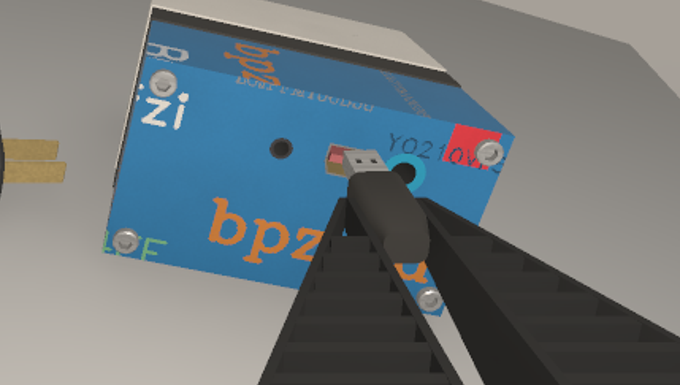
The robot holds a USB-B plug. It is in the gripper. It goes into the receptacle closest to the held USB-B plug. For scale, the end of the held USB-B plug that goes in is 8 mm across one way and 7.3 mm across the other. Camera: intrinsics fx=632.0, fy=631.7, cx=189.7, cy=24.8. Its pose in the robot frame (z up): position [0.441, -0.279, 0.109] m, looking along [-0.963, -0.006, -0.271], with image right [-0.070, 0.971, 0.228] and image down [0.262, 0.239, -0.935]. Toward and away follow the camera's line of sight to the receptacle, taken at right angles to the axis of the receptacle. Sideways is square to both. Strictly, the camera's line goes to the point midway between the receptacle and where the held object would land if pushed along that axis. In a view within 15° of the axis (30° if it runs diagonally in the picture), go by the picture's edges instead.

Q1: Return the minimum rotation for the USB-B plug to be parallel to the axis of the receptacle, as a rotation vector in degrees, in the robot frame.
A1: [0, -1, -1]
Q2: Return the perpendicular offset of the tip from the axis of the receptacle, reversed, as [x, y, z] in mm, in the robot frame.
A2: [0.1, -1.5, -3.2]
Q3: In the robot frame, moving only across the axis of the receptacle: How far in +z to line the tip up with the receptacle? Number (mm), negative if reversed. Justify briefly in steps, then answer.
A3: Move right ≈ -3.3 mm, along [-0.07, 0.74, 0.67]
Move away from the camera ≈ 1.4 mm, along [-0.06, 0.66, -0.75]
z: -3.3 × 0.67 + 1.4 × -0.75 = -3.3 mm
So: -3.3
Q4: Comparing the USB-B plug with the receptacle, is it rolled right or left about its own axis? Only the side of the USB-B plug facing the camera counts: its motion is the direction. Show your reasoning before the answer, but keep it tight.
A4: Across its tip, its midline runs from (342, 163) to (374, 162)
Matched to the receptacle, that would run from (342, 159) to (373, 165)
So it's rolled about 13° left
So: Left
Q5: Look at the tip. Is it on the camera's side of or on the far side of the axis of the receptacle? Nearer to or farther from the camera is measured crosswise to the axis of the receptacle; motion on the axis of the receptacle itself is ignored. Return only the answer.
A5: Camera's side
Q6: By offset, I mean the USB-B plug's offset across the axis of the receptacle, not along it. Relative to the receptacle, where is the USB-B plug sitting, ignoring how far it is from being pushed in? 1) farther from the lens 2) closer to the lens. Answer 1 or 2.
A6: 2
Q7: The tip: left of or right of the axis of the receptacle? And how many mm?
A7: Right, 3.3 mm
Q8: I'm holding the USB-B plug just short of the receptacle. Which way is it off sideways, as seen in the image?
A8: Right.
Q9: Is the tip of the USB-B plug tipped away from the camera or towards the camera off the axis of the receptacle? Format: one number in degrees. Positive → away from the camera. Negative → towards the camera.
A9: -1
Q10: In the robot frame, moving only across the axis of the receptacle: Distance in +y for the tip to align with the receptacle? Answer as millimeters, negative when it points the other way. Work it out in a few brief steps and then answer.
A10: Move right ≈ -3.3 mm, along [-0.07, 0.74, 0.67]
Move away from the camera ≈ 1.4 mm, along [-0.06, 0.66, -0.75]
y: -3.3 × 0.74 + 1.4 × 0.66 = -1.5 mm
So: -1.5
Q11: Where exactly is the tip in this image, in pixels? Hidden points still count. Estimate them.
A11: (358, 162)
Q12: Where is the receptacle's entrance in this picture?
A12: (342, 161)
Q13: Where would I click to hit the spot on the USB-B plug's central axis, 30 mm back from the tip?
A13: (400, 238)
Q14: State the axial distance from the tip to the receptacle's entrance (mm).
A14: 5.9 mm
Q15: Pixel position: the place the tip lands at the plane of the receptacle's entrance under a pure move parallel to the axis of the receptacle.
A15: (351, 151)
